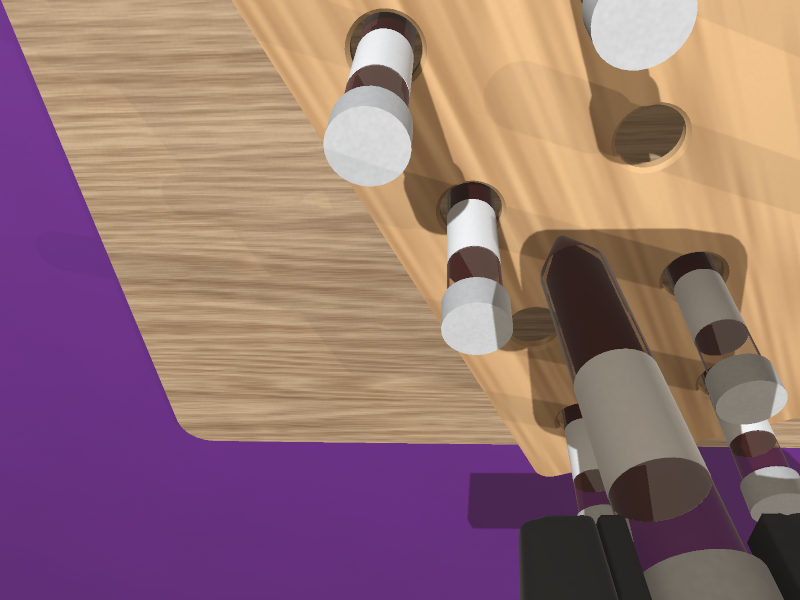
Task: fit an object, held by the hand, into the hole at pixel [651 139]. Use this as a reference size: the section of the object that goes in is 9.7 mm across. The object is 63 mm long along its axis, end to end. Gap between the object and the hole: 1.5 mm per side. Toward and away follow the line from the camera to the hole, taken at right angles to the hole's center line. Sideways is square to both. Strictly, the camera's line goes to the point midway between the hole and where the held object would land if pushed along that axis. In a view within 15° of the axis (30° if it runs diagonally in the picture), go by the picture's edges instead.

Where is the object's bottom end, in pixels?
x=562, y=242
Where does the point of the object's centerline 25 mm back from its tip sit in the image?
x=603, y=348
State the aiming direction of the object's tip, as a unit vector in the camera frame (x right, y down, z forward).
[0.00, -0.59, 0.81]
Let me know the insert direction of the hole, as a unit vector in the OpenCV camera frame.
[0.05, -0.65, 0.76]
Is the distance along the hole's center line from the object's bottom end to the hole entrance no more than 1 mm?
No
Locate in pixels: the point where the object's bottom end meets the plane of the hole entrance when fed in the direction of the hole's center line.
x=540, y=149
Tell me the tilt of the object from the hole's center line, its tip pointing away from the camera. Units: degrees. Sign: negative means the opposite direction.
2
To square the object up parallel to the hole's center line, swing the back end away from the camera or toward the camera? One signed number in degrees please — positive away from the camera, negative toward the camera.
2
